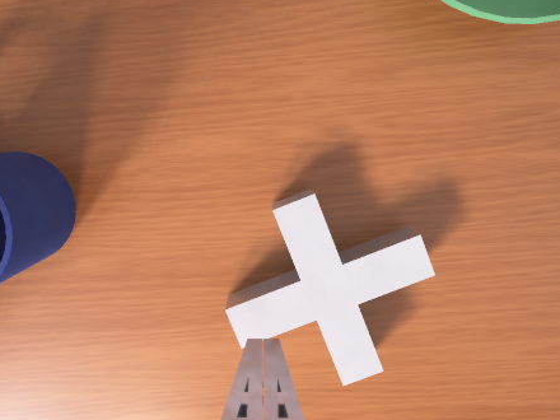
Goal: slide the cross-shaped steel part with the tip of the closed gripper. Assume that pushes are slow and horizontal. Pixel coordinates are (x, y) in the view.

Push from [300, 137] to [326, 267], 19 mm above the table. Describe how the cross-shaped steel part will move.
It slides along with almost no turn.

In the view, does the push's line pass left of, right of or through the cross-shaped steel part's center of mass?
Through it

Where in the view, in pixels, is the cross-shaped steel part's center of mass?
[326, 285]

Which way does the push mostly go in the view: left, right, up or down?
down
